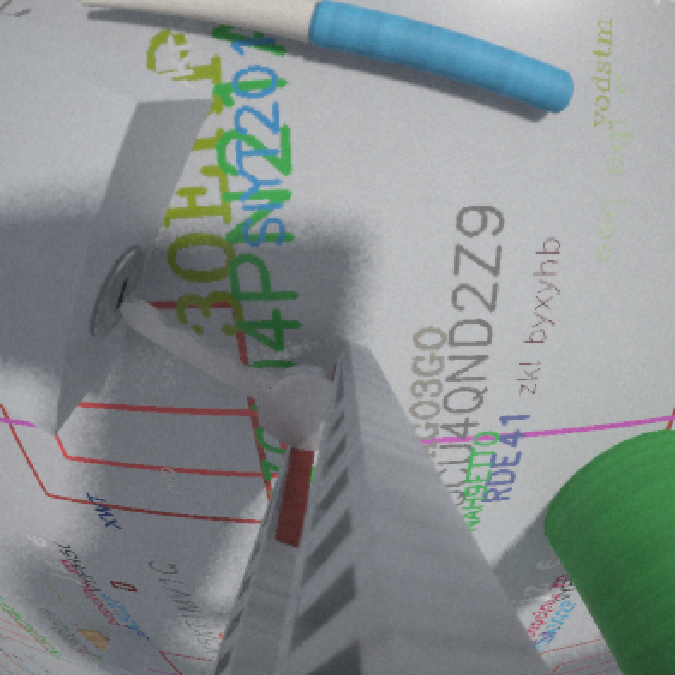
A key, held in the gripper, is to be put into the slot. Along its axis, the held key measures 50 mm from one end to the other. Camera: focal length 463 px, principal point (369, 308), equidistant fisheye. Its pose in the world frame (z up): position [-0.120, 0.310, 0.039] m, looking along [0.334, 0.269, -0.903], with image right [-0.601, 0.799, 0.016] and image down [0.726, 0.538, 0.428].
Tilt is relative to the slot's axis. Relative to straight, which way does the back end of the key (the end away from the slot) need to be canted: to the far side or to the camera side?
Camera side
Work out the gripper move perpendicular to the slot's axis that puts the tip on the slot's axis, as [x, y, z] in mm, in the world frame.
[-2.3, -0.3, 1.1]
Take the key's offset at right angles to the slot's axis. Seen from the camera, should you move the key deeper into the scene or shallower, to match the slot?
Shallower
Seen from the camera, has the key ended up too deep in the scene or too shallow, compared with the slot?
Too deep
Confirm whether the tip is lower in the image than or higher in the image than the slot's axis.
lower
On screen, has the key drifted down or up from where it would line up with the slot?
Down
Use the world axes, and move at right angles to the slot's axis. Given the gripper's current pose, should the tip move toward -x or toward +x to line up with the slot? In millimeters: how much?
2.3 mm -x
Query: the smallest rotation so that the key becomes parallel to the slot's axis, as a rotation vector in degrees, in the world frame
[4, 1, 8]
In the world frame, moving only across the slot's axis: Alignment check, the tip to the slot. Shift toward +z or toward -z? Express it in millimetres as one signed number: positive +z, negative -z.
1.1
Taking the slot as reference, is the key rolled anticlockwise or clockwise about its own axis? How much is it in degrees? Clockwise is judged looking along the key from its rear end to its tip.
0°
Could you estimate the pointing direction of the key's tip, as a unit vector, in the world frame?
[-0.01, -1.00, 0.07]
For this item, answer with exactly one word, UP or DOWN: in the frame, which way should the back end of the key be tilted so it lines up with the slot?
UP
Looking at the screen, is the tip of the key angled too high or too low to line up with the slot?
Too high
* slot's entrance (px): (121, 294)
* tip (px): (123, 302)
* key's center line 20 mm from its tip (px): (215, 359)
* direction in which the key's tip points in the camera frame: [-0.79, -0.52, -0.34]
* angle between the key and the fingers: 95°
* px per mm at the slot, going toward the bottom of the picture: 5.7
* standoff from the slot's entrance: 0.3 mm
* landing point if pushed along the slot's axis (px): (121, 301)
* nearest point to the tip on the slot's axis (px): (123, 295)
